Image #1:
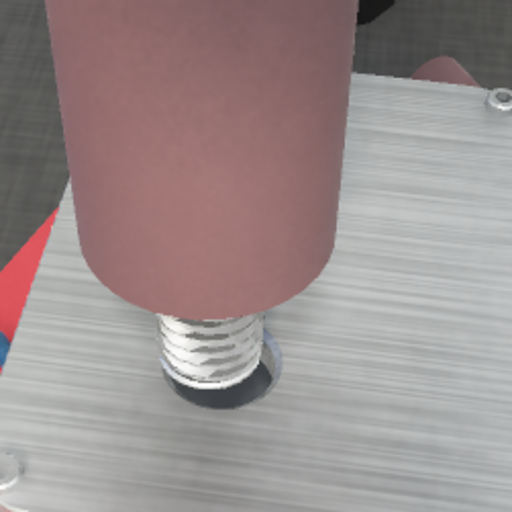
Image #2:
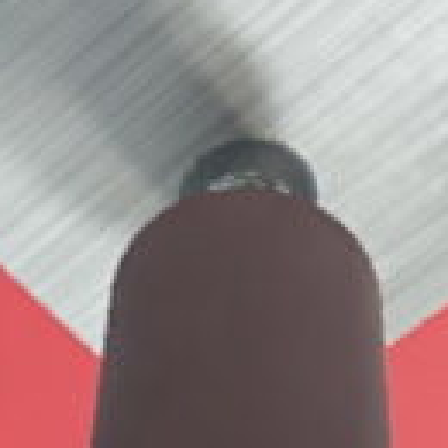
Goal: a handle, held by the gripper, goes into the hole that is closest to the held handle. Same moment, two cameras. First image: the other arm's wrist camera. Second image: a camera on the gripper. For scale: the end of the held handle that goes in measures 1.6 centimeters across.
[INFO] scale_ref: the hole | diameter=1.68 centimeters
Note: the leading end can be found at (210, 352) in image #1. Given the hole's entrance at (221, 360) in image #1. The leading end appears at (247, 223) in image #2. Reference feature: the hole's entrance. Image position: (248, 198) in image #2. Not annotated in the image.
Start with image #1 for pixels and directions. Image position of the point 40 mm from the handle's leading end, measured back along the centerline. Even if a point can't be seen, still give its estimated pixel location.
(204, 108)
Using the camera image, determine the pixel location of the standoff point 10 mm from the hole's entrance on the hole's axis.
(222, 315)
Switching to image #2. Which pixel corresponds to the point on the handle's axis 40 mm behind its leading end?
(242, 382)
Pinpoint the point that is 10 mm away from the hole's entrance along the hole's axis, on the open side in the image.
(250, 232)
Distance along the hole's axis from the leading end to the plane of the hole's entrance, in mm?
3 mm
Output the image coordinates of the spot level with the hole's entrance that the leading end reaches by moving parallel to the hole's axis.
(246, 212)
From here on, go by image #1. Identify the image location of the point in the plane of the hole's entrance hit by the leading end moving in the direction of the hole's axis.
(210, 366)
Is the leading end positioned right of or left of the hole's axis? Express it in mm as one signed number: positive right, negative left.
-2
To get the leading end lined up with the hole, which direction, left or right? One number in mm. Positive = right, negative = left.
2
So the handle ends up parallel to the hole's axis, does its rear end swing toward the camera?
Yes
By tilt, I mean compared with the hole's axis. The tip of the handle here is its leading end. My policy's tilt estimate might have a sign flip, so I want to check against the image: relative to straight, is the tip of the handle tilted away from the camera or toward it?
The tip is tilted toward the camera.
